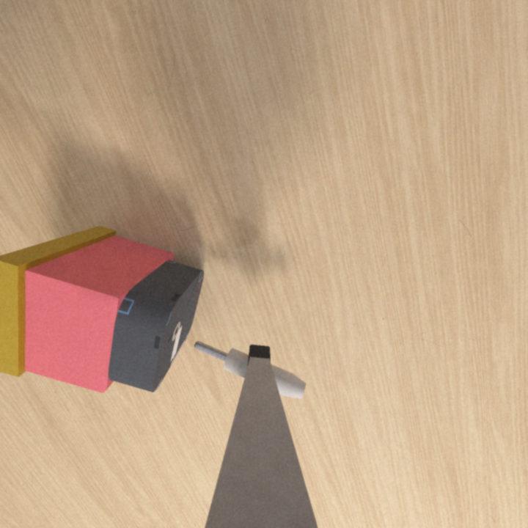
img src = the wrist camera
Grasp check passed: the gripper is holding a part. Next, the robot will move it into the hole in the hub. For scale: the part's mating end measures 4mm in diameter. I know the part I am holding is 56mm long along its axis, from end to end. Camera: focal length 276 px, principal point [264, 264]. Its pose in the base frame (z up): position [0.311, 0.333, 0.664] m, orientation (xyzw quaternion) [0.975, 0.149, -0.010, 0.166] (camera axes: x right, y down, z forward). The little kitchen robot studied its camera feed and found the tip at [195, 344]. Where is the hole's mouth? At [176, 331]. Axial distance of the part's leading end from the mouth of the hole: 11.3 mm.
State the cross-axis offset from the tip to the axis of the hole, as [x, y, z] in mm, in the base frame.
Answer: [0.0, 2.2, -2.6]
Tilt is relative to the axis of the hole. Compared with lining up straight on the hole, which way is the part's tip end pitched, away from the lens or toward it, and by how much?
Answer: Away from the lens, 13°
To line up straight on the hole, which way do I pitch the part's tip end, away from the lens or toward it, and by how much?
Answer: Toward the lens, 13°
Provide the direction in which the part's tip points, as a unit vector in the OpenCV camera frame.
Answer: [-0.92, -0.31, 0.22]
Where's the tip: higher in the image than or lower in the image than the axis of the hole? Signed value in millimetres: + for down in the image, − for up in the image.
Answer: 3
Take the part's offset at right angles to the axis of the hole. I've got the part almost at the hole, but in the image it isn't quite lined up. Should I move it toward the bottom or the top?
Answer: top
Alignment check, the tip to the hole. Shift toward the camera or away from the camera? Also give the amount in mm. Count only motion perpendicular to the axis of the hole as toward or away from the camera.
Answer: Hard to tell from this view: somewhere between 7 mm toward and 4 mm away. I'd look again from closer, or from another side.
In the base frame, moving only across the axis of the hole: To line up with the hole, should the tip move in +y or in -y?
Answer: +y
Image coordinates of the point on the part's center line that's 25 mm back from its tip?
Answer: [241, 364]
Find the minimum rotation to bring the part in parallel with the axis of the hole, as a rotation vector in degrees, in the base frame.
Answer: [0, 14, -3]
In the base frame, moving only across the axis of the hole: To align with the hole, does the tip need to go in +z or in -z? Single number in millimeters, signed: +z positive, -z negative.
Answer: -3
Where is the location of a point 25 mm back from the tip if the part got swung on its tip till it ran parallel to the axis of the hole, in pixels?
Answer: [244, 358]
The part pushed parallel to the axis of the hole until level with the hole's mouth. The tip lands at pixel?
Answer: [173, 337]
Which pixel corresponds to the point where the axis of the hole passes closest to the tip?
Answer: [198, 337]
